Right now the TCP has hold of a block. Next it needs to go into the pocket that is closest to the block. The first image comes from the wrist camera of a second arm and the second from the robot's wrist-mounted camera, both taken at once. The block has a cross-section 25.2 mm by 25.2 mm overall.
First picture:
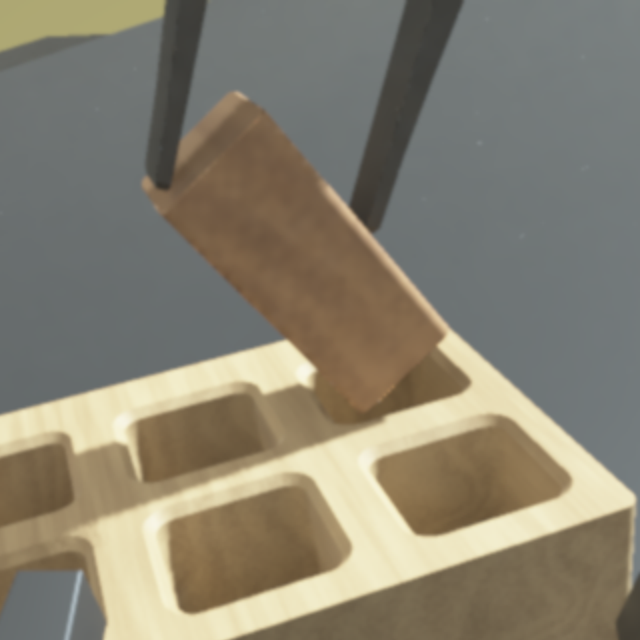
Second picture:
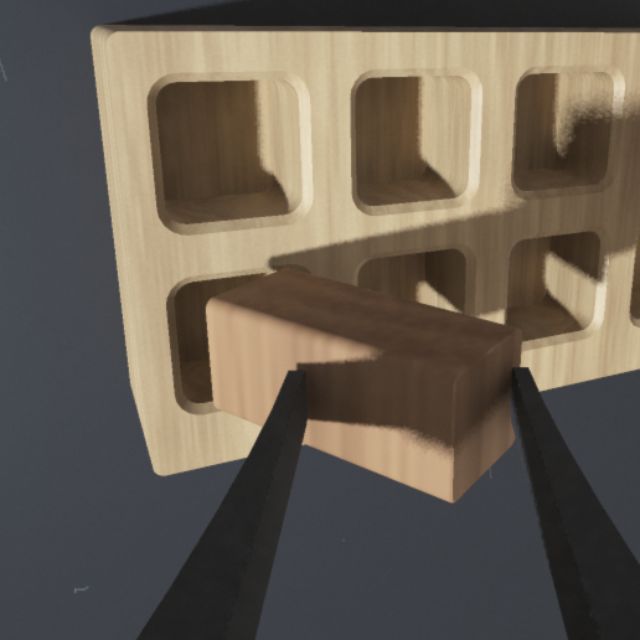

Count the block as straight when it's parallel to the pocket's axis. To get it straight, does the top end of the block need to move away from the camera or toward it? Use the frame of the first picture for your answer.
Away

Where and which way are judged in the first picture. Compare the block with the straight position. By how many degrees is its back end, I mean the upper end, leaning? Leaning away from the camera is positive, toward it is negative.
-10°

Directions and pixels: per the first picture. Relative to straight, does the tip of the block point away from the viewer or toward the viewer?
away

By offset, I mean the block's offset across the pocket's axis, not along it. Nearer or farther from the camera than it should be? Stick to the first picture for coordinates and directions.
nearer

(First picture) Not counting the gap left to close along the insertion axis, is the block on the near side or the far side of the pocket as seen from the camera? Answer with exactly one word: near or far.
near

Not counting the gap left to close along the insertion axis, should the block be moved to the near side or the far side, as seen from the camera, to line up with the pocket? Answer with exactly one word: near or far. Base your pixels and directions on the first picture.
far

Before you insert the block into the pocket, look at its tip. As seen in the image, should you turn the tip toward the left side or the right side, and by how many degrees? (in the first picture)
The left side, 30 degrees

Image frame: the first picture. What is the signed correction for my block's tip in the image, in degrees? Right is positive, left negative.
-30°

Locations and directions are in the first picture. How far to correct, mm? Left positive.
1.6 mm
